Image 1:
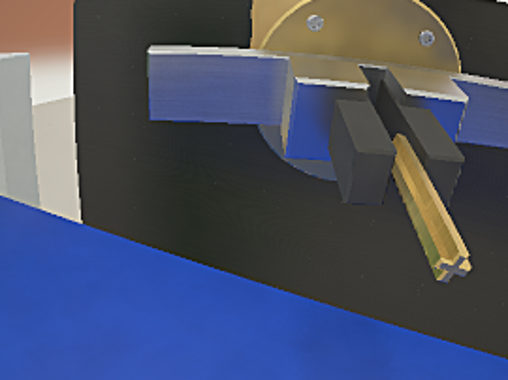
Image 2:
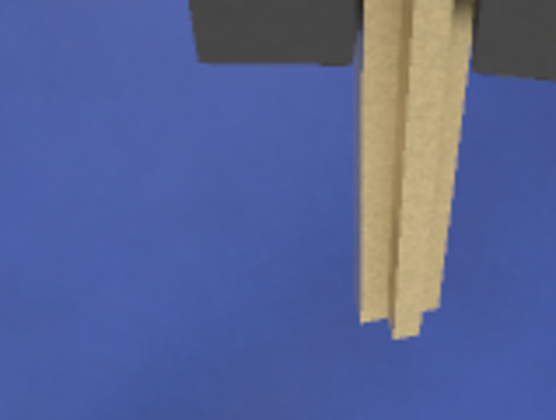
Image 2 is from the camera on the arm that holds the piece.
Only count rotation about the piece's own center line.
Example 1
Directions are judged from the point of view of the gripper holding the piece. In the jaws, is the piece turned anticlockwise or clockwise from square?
Anticlockwise
